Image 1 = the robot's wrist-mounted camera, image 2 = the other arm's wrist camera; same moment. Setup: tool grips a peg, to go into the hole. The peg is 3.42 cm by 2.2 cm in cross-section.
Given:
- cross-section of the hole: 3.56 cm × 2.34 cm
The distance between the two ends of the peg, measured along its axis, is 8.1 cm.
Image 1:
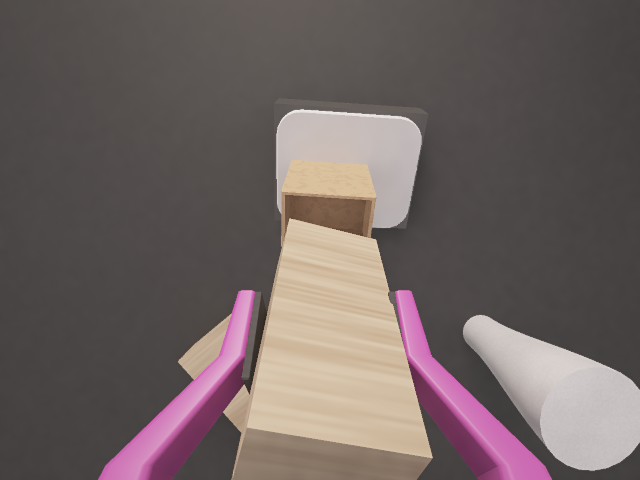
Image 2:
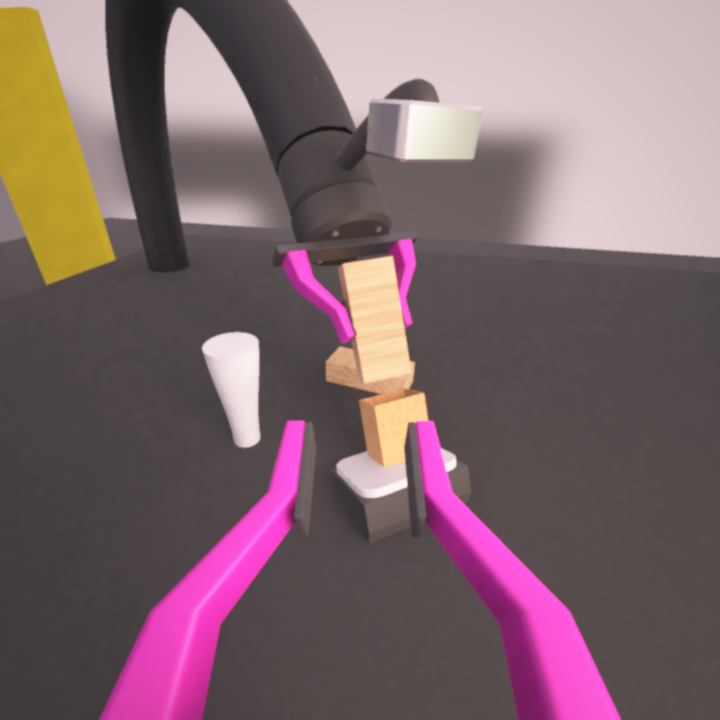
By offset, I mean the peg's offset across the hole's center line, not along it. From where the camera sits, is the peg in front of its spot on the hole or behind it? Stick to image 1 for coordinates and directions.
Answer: behind
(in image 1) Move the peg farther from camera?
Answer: No
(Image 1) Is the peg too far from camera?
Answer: Yes
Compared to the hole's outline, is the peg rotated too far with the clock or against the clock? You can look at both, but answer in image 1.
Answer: with
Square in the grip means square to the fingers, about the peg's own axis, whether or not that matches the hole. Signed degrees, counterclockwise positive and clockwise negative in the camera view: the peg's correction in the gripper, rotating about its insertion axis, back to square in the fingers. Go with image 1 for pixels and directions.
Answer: 16°
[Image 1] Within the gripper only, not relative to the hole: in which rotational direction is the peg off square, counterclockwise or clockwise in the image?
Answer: Clockwise
